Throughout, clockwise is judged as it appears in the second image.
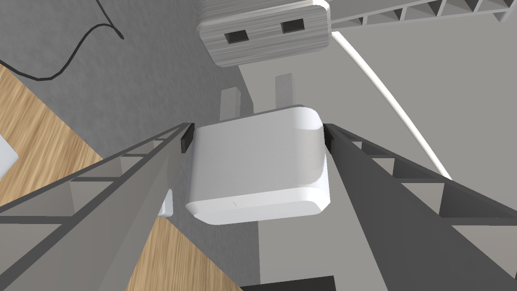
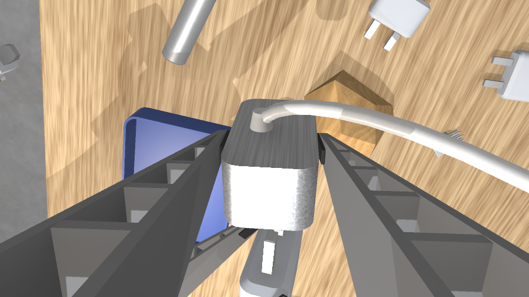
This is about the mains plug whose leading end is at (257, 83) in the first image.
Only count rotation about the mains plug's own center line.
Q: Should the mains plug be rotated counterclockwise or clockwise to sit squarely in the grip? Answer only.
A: Counterclockwise

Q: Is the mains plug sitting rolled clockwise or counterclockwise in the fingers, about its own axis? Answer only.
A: Clockwise
